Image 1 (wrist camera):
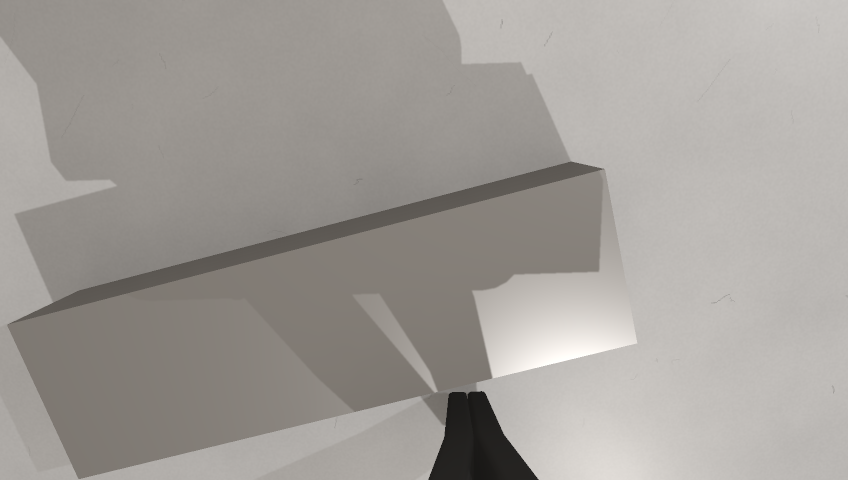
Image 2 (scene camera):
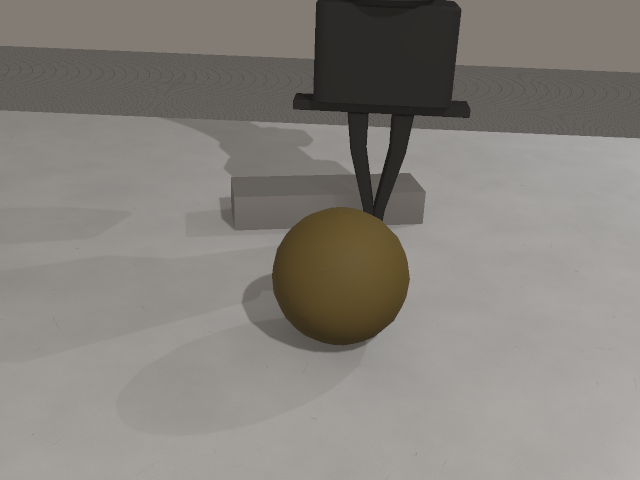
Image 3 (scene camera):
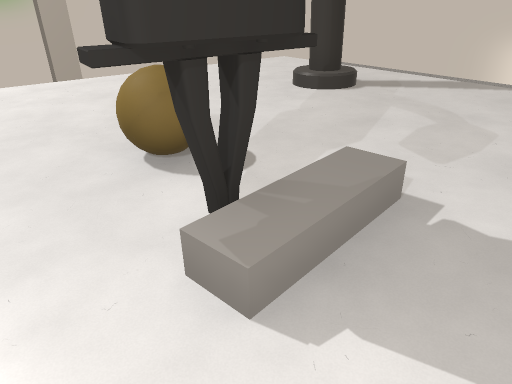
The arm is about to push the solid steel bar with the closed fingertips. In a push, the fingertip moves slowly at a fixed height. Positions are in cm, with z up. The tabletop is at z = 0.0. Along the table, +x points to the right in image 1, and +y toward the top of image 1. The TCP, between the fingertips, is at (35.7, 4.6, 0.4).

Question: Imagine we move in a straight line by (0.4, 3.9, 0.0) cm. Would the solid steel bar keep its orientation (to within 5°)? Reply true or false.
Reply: false

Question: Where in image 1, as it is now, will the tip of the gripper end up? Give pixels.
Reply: (485, 276)
